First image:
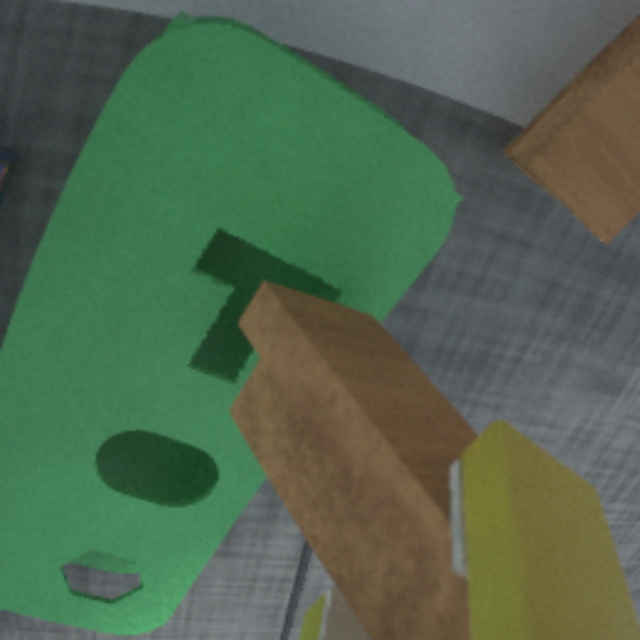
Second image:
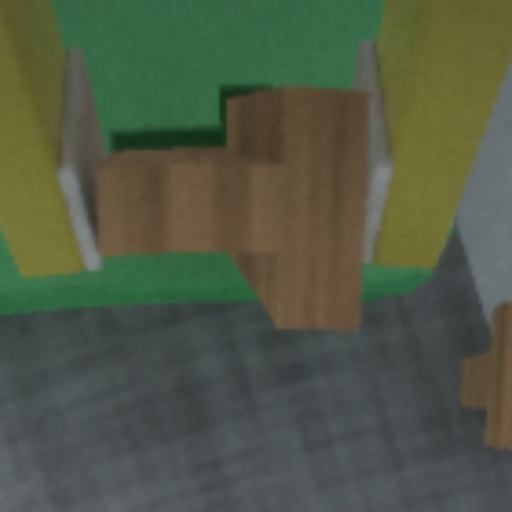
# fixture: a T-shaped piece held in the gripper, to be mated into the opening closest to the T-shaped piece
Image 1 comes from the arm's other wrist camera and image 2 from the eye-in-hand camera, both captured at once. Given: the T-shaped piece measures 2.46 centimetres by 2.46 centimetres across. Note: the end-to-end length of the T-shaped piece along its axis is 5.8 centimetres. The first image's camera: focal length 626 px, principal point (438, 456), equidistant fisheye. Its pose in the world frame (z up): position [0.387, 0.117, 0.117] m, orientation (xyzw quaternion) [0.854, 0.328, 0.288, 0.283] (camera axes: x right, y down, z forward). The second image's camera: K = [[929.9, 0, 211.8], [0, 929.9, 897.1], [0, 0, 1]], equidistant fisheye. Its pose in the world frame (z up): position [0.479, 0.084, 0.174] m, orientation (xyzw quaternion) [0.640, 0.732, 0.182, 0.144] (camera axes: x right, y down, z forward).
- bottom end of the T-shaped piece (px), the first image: (283, 358)
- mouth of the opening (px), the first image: (246, 320)
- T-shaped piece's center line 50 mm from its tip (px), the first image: (460, 601)
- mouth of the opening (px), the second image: (194, 153)
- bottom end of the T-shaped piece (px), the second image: (196, 175)
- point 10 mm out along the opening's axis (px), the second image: (194, 132)
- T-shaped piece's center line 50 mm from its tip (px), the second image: (225, 201)
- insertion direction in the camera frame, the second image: [-0.02, -0.45, 0.89]
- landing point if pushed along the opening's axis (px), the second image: (195, 189)
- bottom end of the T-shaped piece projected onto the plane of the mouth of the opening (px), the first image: (278, 334)
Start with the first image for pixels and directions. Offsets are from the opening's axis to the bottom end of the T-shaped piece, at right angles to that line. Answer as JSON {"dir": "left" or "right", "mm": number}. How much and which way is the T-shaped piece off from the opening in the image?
{"dir": "right", "mm": 5.2}
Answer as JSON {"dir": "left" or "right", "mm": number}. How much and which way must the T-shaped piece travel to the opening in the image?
{"dir": "left", "mm": 5.2}
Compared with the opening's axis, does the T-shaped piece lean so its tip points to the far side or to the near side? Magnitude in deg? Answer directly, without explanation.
near side, 11.3°
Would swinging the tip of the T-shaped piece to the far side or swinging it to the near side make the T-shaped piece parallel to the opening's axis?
far side
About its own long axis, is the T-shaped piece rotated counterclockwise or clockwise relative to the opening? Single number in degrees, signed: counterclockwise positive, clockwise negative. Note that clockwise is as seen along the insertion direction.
-0.1
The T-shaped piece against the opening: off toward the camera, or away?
away
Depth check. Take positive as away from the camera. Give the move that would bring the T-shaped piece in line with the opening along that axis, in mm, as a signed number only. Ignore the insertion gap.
-4.0
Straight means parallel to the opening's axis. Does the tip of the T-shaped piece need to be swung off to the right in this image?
Yes.
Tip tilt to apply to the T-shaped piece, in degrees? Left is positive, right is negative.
-17.9°
